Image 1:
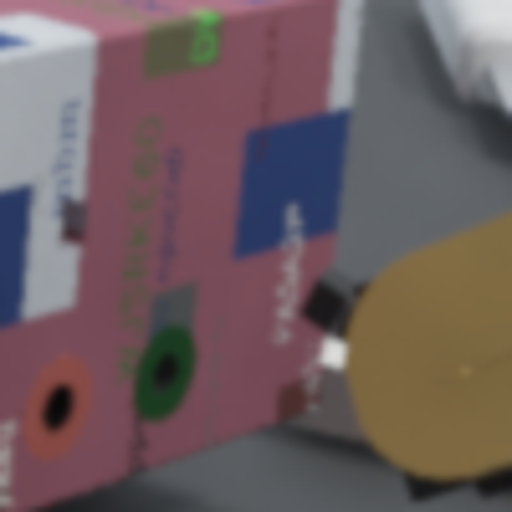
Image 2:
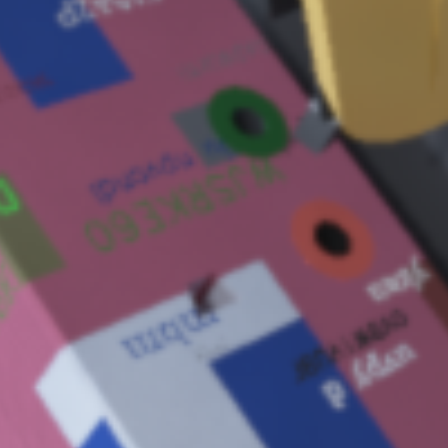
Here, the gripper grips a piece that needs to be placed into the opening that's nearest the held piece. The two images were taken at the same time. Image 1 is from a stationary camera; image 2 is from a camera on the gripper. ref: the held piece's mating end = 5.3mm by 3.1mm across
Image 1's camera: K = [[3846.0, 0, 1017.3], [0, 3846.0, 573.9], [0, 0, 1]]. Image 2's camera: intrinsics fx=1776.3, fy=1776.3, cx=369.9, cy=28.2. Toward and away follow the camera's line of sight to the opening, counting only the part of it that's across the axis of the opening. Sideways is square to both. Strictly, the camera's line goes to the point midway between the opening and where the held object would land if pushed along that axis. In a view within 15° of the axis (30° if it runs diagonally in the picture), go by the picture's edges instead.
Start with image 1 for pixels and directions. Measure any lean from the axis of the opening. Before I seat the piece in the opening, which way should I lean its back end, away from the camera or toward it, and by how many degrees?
Toward the camera, by 24 degrees.
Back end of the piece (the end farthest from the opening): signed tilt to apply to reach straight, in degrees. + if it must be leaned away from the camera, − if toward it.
-24°
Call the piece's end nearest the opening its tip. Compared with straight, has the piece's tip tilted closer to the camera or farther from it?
Closer to the camera.
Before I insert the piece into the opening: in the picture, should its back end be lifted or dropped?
Lifted
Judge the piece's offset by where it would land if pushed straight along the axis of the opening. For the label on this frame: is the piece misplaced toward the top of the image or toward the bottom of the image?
Top
